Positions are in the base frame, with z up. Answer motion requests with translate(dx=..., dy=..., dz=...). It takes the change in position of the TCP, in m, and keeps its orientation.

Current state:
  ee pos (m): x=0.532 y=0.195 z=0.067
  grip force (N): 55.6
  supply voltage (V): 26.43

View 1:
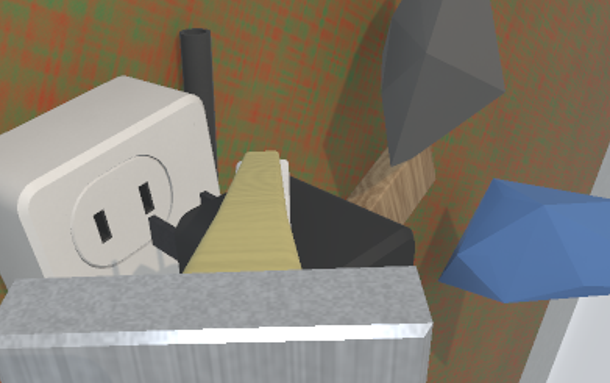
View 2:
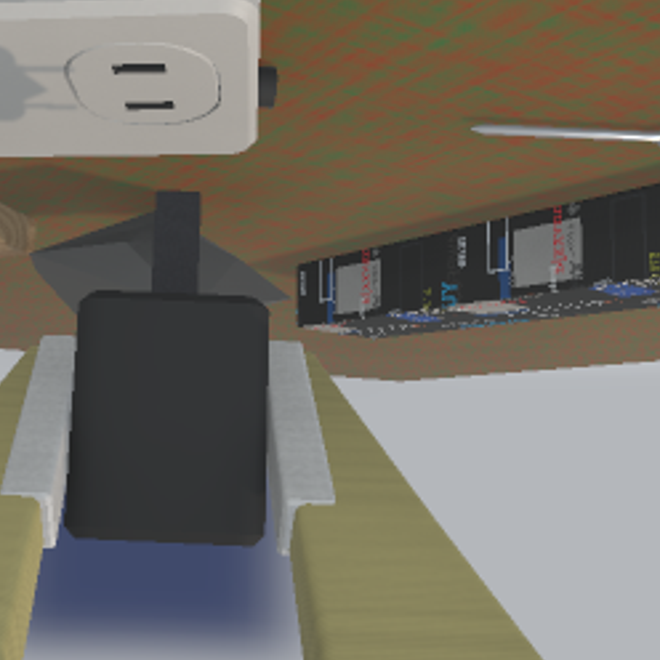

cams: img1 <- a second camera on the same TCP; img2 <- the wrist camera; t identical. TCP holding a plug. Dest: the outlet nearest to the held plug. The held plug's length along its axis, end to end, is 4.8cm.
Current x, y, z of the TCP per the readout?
x=0.532 y=0.195 z=0.067
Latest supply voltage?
26.43 V
